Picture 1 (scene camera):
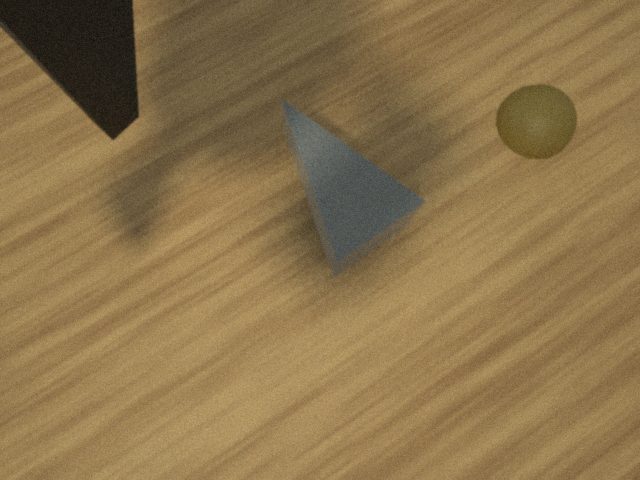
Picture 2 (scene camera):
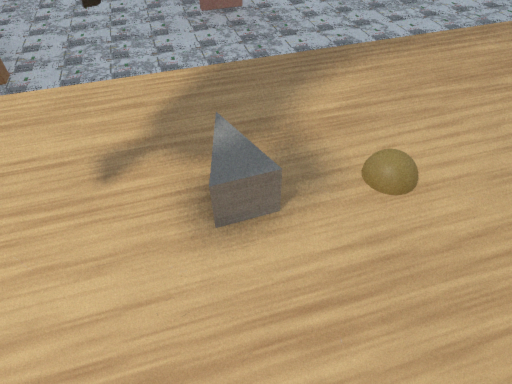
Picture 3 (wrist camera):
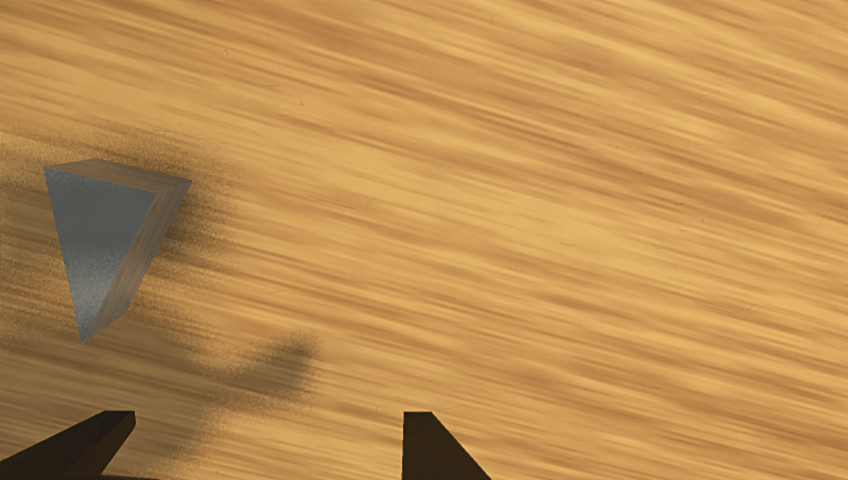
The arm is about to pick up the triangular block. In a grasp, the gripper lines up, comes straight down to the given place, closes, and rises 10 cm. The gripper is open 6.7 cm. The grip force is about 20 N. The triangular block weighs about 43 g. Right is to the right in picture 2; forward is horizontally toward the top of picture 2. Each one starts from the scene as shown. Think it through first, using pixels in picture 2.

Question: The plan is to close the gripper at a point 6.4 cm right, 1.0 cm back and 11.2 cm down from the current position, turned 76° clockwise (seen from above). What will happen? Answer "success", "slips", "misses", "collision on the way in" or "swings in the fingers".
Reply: Open fingertips: (164, 201) and (238, 265)
Their height above the table: 0.2 cm
Way in: clear.
Between the pads: nothing. They close 0.7 cm to the side of it.
Answer: misses

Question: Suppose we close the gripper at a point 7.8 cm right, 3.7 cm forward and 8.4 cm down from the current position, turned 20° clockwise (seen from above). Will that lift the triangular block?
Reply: Open fingertips: (169, 148) and (278, 133)
Their height above the table: 3.0 cm
Way in: clear.
The fingers overlap it by 0.4 cm from their tips.
Width at the pads: 1.7 cm
Once gripped, the pads press on it about 15° from head-on.
Weight: about 43 g
Center of mass: (236, 174), 1.8 cm horizontally from the middle of where it's gripped
The pads can hold that.
Answer: Yes.

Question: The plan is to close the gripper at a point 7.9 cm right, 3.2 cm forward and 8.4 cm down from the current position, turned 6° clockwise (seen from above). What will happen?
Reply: Open fingertips: (170, 162) and (274, 131)
Their height above the table: 3.0 cm
Way in: clear.
The fingers overlap it by 0.5 cm from their tips.
Width at the pads: 2.0 cm
Once gripped, the pads press on it about 15° from head-on.
Weight: about 43 g
Center of mass: (236, 174), 1.3 cm horizontally from the middle of where it's gripped
The pads can hold that.
Answer: It's held firmly, and lifts cleanly.

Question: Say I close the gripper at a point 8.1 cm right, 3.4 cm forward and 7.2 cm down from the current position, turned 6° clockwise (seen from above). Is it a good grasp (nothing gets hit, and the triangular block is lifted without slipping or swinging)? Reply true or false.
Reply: Open fingertips: (170, 143) and (277, 112)
Their height above the table: 4.3 cm
Way in: clear.
Between the pads: nothing. They close 0.8 cm short of it.
Answer: false

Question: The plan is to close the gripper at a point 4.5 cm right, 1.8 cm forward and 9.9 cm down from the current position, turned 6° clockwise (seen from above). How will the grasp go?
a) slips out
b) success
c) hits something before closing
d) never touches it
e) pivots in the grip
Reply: Open fingertips: (113, 197) and (220, 164)
Their height above the table: 1.6 cm
Way in: a finger hits the triangular block at (227, 139).
Answer: c

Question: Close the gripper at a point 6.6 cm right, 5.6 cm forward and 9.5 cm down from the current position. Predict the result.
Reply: Open fingertips: (163, 154) and (252, 121)
Their height above the table: 1.9 cm
Way in: clear.
The fingers overlap it by 1.6 cm from their tips.
Width at the pads: 0.4 cm
Once gripped, the pads press on it about 15° from head-on.
Weight: about 43 g
Center of mass: (236, 174), 4.1 cm horizontally from the middle of where it's gripped
The pads can hold that.
Answer: It's held firmly, and lifts cleanly.
